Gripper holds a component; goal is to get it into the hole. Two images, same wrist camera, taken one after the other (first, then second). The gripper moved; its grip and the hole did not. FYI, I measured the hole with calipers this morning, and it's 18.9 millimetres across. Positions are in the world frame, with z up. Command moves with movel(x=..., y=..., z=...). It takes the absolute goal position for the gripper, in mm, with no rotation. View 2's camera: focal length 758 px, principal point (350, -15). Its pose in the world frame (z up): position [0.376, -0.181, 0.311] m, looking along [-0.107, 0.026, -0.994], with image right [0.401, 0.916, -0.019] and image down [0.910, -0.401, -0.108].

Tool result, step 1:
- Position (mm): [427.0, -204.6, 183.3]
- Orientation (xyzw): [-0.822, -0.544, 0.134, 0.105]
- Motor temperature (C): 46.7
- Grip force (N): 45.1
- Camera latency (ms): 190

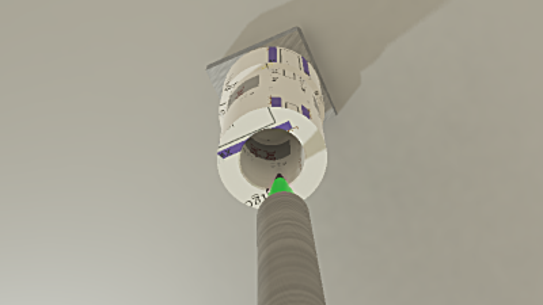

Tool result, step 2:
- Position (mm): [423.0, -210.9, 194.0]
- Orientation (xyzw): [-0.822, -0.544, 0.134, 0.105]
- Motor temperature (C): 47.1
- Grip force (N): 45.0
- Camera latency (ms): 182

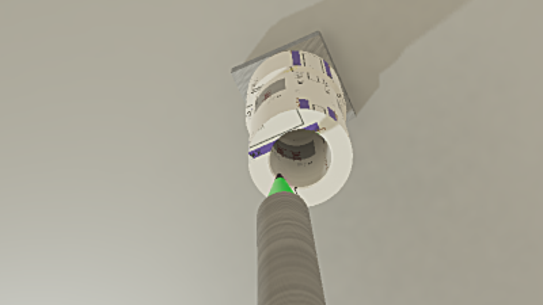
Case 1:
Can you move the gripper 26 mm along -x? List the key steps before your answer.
Now at [423.0, -210.9, 194.0]
Move by [-26.0, 0.0, 0.0]
x: 423.0 - 26.0 = 397.0
y: -210.9 + 0.0 = -210.9
z: 194.0 + 0.0 = 194.0
Answer: movel(x=397.0, y=-210.9, z=194.0)

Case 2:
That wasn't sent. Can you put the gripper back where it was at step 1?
movel(x=427.0, y=-204.6, z=183.3)
